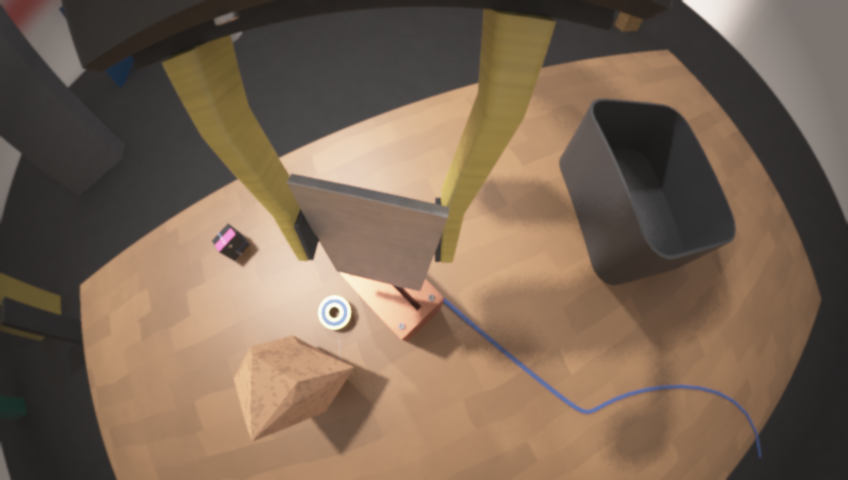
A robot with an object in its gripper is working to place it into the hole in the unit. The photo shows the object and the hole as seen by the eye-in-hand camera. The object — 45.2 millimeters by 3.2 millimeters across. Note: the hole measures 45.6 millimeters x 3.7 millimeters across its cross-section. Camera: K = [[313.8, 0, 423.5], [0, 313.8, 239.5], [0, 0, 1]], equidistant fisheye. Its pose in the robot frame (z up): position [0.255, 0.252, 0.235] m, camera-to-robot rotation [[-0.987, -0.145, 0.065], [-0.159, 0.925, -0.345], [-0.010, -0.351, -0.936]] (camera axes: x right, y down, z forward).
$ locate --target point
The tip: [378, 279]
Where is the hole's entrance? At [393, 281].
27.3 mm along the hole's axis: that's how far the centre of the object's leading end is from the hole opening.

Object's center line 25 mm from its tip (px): [376, 264]
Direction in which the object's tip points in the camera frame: [-0.09, 0.37, 0.92]
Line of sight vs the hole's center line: 14 deg
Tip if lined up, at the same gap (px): [387, 270]
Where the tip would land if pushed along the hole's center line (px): [385, 289]
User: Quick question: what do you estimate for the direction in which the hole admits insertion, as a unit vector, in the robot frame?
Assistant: [0.00, 0.00, -1.00]
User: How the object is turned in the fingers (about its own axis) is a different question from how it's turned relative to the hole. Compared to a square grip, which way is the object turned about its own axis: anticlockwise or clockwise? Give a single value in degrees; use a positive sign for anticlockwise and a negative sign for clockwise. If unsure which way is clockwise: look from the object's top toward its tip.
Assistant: -11
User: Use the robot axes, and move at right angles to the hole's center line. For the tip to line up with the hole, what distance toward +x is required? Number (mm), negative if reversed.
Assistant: -4
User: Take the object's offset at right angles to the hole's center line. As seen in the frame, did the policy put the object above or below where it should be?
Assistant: Below
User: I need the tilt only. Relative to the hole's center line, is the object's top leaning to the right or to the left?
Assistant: Right
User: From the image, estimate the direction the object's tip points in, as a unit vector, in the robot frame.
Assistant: [0.10, 0.04, -0.99]
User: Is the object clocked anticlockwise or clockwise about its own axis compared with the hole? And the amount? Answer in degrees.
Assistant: 34 deg anticlockwise
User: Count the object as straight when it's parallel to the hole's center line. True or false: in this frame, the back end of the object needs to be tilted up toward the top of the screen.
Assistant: False
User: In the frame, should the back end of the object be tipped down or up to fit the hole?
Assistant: down
